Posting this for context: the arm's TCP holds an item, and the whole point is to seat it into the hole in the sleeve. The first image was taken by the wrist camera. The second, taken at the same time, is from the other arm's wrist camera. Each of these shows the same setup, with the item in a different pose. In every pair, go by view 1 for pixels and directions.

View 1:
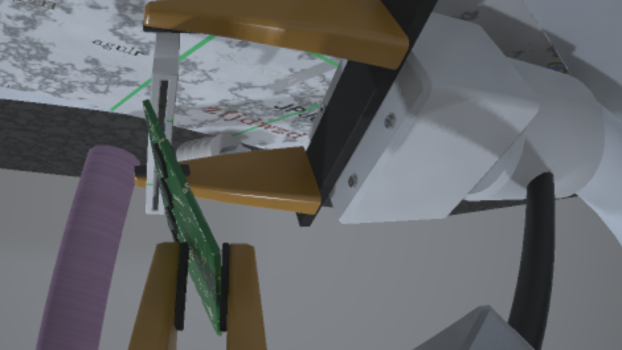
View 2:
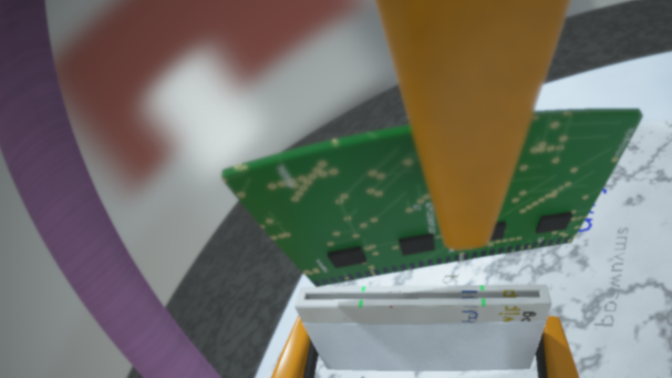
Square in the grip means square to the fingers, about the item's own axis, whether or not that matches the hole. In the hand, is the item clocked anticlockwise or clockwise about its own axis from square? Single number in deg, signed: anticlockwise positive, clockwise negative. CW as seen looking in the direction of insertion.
-1
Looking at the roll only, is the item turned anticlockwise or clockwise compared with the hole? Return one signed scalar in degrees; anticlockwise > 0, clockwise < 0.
10
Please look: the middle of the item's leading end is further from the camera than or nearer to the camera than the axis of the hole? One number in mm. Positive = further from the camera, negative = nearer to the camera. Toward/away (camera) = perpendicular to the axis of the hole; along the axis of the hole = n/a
-6.5
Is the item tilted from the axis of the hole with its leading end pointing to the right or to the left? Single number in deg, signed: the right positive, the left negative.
-21

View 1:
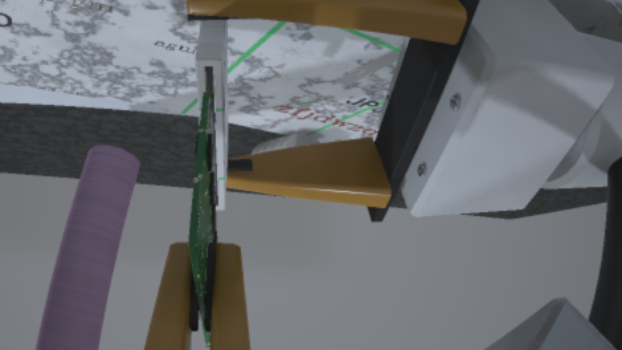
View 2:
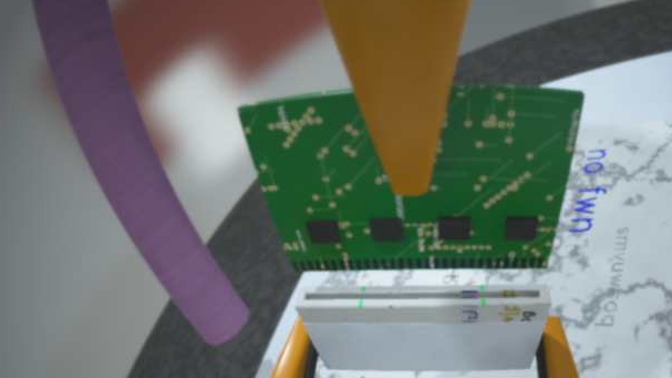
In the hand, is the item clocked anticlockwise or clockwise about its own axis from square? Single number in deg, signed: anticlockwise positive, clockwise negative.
0
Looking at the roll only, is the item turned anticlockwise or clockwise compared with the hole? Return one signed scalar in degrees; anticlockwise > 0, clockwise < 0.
0
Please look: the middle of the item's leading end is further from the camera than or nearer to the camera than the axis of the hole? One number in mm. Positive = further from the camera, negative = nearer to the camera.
0.0
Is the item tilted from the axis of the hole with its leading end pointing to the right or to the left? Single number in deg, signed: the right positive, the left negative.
0

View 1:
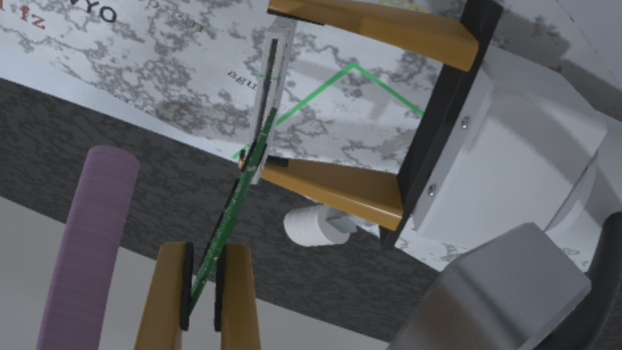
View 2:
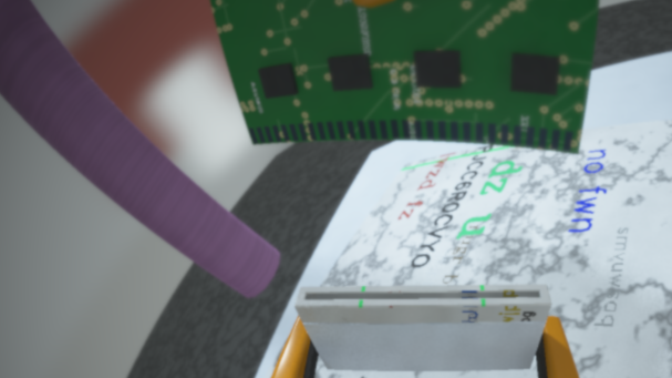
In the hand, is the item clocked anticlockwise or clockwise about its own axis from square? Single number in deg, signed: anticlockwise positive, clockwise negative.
-18
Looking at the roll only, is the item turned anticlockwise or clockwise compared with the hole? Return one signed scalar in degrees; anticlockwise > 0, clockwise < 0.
-12
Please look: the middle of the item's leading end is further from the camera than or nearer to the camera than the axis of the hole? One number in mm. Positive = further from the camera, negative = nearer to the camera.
1.1
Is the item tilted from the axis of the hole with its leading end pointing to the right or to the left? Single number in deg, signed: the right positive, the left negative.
-1

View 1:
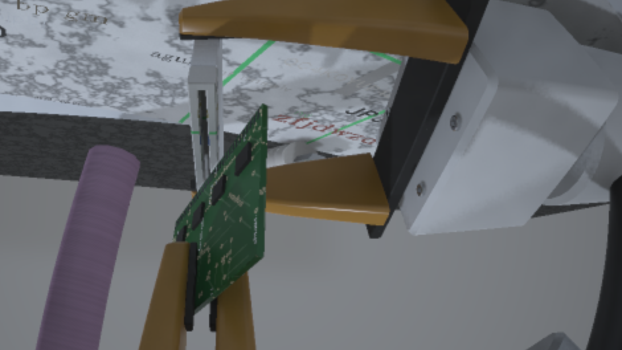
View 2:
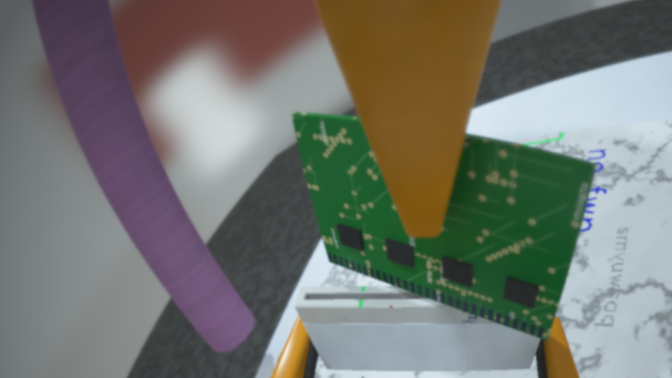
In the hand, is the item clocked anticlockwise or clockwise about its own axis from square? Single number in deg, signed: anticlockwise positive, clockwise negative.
-26
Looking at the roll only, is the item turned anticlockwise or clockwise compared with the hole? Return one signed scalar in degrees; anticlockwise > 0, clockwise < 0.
-26
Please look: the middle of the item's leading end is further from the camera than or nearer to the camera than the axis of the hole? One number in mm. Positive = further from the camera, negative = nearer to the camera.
-2.3
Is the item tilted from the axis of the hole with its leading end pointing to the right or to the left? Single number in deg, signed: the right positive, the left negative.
2

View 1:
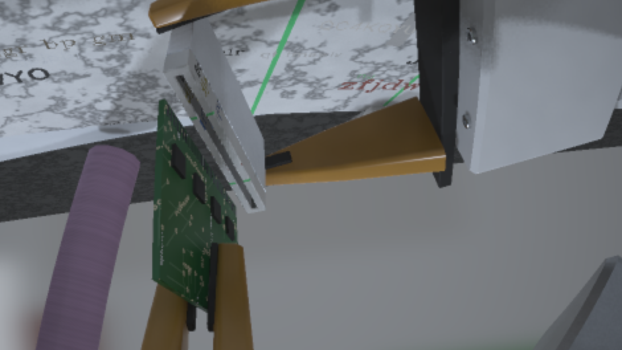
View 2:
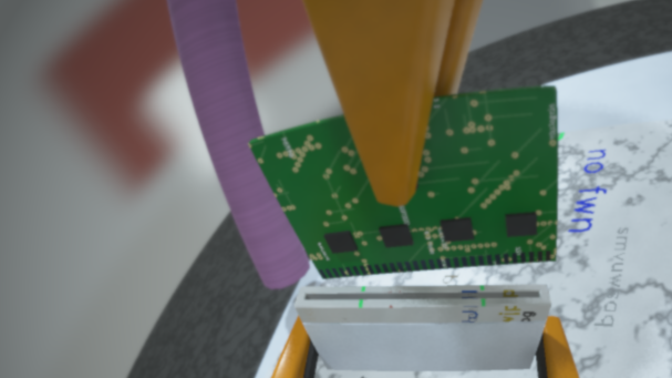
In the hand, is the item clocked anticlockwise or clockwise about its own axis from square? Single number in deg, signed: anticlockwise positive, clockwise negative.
16
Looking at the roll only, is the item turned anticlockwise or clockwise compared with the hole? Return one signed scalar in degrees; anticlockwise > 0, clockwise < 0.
-4
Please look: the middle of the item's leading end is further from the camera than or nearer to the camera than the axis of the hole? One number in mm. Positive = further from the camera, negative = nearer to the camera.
-1.2
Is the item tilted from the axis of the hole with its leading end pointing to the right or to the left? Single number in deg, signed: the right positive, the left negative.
-4

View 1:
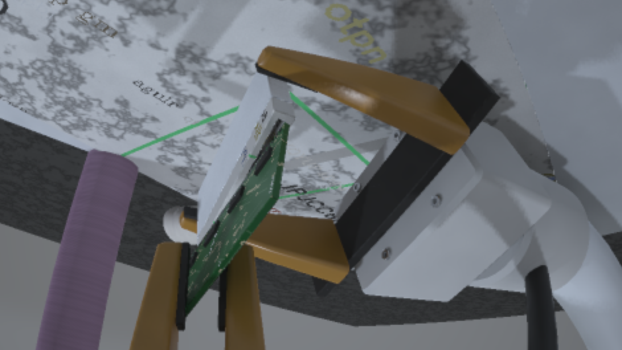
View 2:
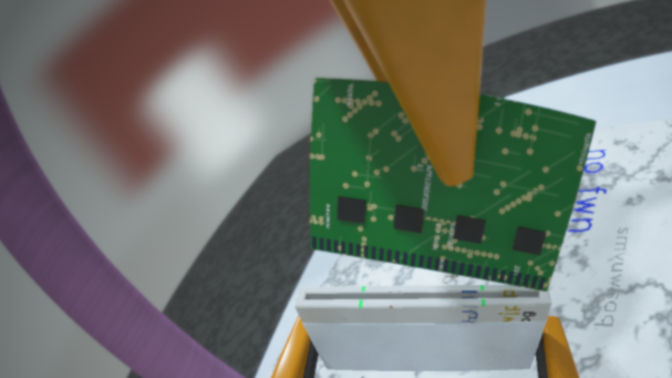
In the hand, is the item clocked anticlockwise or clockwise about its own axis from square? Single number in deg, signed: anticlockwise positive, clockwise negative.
-30
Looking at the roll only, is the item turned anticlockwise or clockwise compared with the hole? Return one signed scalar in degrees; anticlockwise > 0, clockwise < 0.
-8
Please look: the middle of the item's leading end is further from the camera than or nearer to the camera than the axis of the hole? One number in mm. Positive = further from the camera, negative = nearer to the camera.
-3.2
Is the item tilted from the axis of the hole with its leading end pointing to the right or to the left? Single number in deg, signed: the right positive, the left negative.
11
